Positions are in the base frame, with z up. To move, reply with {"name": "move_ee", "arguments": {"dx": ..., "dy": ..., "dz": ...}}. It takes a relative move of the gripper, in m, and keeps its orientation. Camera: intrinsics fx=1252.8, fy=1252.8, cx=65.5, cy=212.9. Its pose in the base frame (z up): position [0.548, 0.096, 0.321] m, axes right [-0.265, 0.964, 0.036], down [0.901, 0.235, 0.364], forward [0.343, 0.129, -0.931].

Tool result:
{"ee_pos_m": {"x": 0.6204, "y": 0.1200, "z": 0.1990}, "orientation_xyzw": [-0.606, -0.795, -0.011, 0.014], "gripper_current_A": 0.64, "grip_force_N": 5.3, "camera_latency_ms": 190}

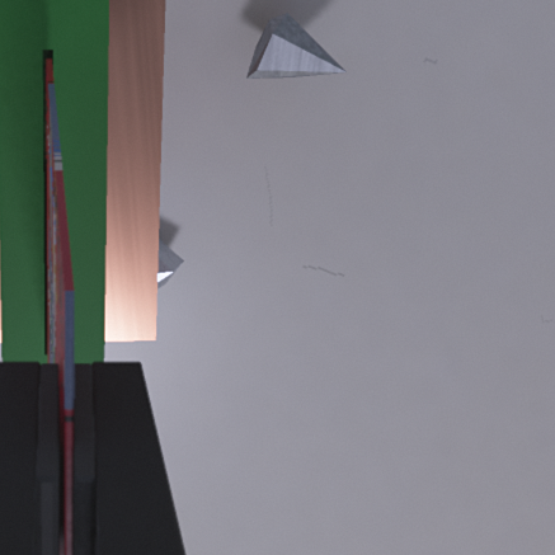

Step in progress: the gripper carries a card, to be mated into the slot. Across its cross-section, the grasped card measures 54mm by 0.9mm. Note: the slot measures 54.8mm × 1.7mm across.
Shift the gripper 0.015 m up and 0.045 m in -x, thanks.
{"name": "move_ee", "arguments": {"dx": -0.0450, "dy": 0.0000, "dz": 0.0150}}
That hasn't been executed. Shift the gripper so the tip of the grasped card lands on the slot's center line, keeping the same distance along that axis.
{"name": "move_ee", "arguments": {"dx": 0.0003, "dy": 0.0001, "dz": 0.0000}}
